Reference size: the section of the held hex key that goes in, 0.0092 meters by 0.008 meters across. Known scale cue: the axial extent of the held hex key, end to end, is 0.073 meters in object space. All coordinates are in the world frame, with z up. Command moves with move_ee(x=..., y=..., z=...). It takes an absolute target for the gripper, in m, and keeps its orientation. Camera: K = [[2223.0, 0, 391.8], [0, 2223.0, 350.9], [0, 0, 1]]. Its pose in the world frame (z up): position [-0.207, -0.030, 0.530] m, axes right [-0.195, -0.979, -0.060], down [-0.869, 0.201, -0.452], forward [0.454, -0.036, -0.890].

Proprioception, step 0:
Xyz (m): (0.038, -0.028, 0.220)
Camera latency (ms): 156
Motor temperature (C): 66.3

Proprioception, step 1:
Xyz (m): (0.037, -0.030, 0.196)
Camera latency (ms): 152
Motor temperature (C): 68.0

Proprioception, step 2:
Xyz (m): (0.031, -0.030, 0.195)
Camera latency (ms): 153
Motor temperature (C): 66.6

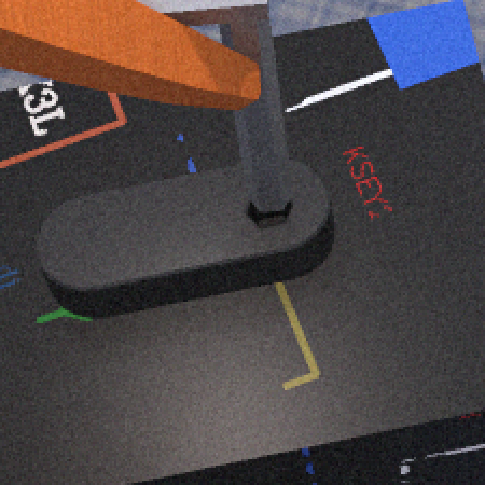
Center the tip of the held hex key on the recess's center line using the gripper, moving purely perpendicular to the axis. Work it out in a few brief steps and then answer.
Now at (0.031, -0.030, 0.195)
Move by (0.001, 0.001, 0.000)
x: 0.031 + 0.001 = 0.032
y: -0.030 + 0.001 = -0.029
z: 0.195 + 0.000 = 0.195
Final answer: move_ee(x=0.032, y=-0.029, z=0.195)

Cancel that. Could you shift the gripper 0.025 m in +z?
move_ee(x=0.031, y=-0.030, z=0.220)
